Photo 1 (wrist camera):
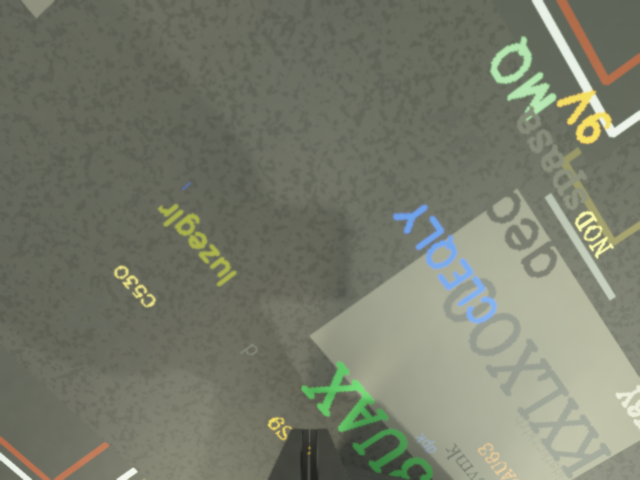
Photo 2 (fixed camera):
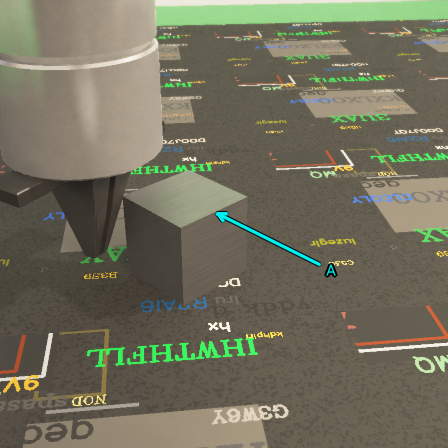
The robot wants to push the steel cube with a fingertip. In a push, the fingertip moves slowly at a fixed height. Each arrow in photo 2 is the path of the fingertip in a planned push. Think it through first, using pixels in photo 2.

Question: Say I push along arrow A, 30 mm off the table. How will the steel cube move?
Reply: Center of mass: (186, 234)
Path: (319, 264) to (217, 213)
Looking along the push, its line passes 8 mm right of the center of mass.
Pushing on the right turns it counterclockwise.
Answer: It slides, and turns counterclockwise by about 15° (seen from above).
